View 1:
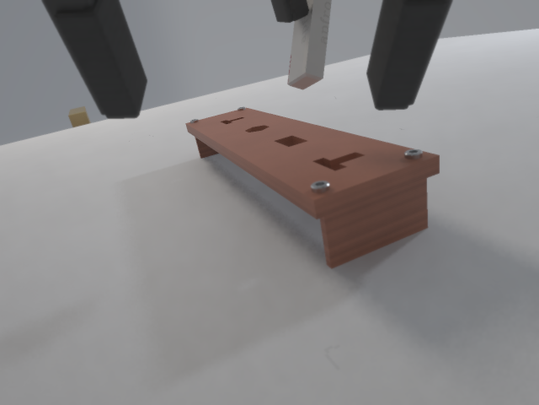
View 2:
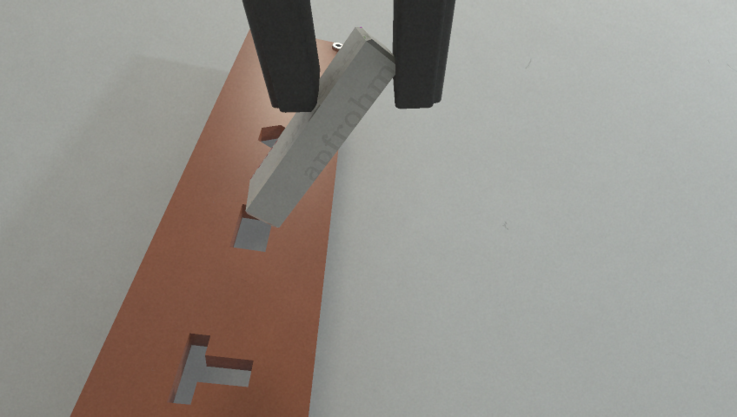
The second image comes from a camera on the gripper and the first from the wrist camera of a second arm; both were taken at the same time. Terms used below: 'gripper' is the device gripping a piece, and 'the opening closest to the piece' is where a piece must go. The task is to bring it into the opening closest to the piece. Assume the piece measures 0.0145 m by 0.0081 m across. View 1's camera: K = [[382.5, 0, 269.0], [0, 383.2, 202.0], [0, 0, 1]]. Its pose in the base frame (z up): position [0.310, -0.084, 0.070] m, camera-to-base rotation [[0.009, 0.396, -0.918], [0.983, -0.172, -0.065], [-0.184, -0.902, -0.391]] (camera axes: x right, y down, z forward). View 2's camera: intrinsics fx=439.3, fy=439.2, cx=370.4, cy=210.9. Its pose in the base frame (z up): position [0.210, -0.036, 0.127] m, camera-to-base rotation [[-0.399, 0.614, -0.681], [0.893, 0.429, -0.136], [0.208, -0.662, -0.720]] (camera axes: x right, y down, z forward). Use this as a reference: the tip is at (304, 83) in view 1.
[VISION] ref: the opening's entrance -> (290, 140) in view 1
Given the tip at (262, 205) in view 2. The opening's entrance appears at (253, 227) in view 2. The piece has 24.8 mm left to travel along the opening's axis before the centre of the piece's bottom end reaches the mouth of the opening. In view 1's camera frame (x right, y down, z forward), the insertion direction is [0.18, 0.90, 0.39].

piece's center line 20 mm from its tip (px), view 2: (311, 136)
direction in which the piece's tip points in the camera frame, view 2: [-0.61, 0.72, 0.33]
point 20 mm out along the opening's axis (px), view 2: (254, 177)
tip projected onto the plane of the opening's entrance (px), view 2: (259, 267)
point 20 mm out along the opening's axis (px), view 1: (282, 96)
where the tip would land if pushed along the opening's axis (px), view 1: (313, 143)

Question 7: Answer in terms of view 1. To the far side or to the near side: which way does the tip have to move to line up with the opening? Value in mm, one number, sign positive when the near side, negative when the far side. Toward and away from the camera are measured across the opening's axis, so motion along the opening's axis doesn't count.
-10.3

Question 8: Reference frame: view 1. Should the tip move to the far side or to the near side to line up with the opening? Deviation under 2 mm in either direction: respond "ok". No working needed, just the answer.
far side
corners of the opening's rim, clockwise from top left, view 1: (273, 140), (292, 135), (308, 140), (288, 146)

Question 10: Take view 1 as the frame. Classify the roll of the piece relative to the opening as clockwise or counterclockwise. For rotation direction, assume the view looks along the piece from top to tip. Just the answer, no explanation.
counterclockwise

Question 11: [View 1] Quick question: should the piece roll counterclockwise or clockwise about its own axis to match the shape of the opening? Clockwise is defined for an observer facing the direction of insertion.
clockwise
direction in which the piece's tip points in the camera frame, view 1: [-0.11, 0.99, -0.07]

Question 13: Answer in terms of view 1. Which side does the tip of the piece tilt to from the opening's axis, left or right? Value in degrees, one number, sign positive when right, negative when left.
-15

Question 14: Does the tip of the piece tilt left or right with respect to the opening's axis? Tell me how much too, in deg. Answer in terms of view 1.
15 degrees left

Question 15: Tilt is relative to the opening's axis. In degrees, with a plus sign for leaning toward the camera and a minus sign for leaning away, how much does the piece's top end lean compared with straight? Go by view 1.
-29°

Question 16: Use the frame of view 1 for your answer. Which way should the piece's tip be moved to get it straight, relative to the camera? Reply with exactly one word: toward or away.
away

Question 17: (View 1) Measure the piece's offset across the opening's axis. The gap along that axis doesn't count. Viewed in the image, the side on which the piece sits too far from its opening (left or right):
Right
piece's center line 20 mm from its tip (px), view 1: (309, 35)
